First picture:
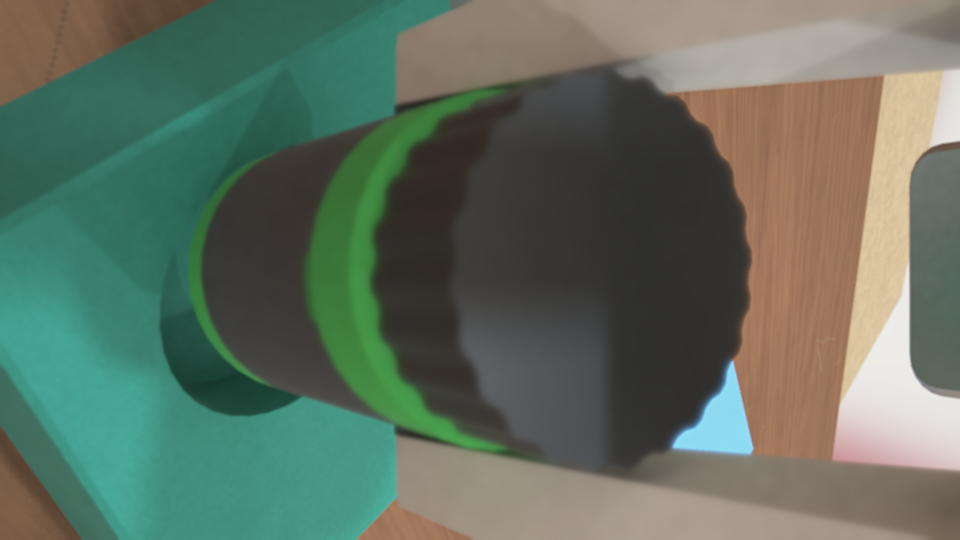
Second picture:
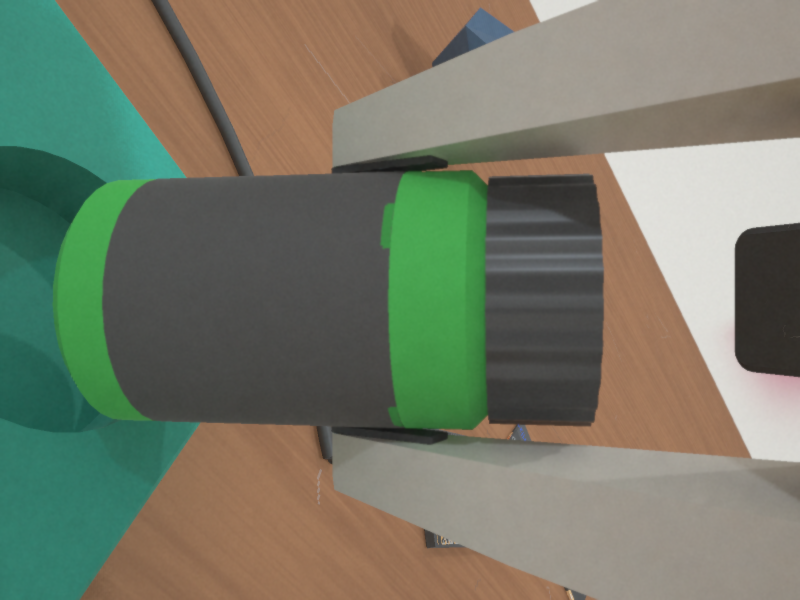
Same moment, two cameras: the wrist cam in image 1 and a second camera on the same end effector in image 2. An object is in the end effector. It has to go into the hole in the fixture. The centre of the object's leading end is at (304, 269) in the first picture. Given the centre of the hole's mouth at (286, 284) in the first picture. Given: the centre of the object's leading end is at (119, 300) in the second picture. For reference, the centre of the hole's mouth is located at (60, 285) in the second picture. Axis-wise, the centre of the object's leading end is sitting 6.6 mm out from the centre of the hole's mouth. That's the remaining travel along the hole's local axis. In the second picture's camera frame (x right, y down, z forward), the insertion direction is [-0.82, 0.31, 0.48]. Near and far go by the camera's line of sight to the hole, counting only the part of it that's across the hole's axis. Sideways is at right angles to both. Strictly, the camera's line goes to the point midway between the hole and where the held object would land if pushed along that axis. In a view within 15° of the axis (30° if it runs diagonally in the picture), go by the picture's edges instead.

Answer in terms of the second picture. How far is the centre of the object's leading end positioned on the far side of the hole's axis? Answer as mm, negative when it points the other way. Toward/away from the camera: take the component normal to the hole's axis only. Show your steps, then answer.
The second picture: leading end at (119, 300), hole at (60, 285)
The first picture: leading end at (304, 269), hole at (286, 284)
Let g be the gap along the axis, d the offset away from the second picture's camera, and s the offset downward in the second picture
s ≈ 5.4 mm
In the second picture it looks 5.2 mm out along the axis: 0.62 g + 0.78 d - 0.03 s = 5.2
In the first picture it looks 1.3 mm out along the axis: 0.71 g - 0.51 d - 0.48 s = 1.3
Solving: g = 6.6 mm, d = 1.6 mm
Final answer: 1.6

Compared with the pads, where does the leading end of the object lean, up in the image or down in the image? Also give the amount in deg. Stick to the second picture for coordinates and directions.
0 degrees

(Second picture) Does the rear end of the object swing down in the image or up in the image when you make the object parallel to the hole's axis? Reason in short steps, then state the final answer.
Leading end at (119, 300)
50 mm back along its center line: (486, 300)
If it were straight, that would be at (427, 151)
The difference has a component of 174.3 px down in the image
At about 8.64 px/mm, that's 174.3 / 8.64 = 20.2 mm
Its rear end leans asin(20.2 / 50) = 24° that way, so its leading end points up in the image
Final answer: up

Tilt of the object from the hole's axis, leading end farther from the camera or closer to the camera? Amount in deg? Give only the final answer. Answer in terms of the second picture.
closer, 14 degrees
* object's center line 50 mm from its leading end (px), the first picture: (524, 269)
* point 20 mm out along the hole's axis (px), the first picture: (385, 331)
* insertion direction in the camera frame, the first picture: [-0.78, -0.31, 0.55]
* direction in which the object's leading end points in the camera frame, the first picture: [-0.55, 0.00, 0.83]
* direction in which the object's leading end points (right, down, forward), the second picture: [-0.99, 0.00, 0.16]
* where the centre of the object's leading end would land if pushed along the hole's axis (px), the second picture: (89, 314)
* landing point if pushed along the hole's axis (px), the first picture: (273, 255)
